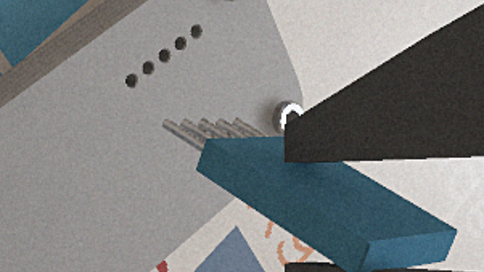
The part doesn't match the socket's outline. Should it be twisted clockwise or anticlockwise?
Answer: anticlockwise
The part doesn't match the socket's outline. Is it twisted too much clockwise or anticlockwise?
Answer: clockwise
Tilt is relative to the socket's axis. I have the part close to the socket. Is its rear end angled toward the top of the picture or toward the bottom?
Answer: Bottom
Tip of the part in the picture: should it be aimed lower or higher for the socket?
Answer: lower
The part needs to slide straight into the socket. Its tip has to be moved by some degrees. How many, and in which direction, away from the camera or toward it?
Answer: 9 degrees, away from the camera.
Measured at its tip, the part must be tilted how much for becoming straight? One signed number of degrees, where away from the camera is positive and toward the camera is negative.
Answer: +9°
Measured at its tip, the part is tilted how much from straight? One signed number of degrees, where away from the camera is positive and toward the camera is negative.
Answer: -9°
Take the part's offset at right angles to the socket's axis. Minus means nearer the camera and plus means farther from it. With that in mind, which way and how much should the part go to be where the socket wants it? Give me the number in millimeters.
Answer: +5.4 mm
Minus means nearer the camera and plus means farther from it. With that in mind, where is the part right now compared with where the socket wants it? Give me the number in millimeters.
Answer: -5.4 mm
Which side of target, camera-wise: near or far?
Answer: Near.
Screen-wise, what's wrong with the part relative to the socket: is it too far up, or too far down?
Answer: It's too far down on the screen.
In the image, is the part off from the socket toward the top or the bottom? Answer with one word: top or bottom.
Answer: bottom
